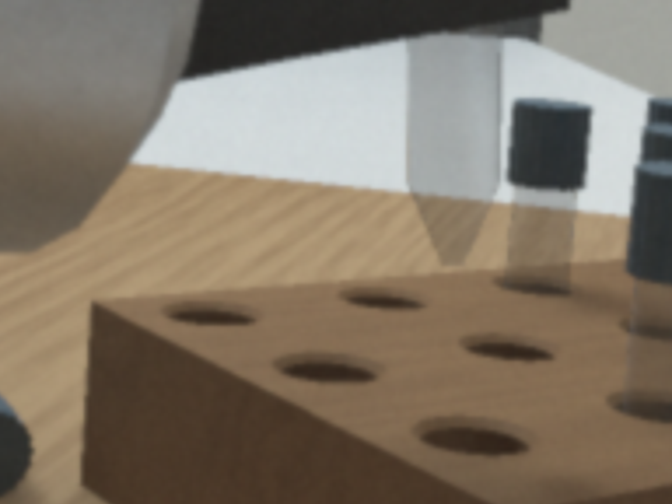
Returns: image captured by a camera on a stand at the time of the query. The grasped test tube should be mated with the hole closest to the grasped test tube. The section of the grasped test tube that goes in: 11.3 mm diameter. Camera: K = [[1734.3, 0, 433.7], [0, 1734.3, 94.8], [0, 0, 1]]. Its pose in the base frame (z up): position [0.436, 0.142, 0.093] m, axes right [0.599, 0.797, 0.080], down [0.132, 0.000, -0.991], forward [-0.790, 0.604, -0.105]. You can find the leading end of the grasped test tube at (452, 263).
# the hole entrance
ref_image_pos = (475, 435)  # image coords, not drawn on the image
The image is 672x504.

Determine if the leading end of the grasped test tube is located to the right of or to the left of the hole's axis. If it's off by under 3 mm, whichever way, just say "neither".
left
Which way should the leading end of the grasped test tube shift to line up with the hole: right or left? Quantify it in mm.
4.5 mm right
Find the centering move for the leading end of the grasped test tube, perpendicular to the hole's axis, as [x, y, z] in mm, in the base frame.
[1.0, 5.0, 0.0]
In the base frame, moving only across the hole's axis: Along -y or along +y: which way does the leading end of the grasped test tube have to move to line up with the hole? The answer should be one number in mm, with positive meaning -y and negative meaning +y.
-5.0
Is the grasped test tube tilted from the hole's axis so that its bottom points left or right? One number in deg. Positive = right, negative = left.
4.1
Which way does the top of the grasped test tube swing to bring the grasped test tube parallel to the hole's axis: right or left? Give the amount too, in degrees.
4.1° right
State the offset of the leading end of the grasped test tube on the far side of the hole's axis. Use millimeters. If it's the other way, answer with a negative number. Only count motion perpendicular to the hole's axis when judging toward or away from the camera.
-2.4
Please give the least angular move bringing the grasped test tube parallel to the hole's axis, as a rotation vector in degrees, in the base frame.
[-6, 0, 0]
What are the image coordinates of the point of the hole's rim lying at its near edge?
(474, 452)
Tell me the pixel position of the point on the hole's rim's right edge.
(531, 440)
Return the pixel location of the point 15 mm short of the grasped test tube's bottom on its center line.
(453, 141)
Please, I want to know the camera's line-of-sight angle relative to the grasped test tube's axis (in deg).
74.8
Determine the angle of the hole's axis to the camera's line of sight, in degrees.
73.1
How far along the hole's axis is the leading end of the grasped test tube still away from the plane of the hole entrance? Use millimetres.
21.7 mm
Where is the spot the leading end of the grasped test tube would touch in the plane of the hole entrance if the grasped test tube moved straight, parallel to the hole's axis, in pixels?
(438, 437)
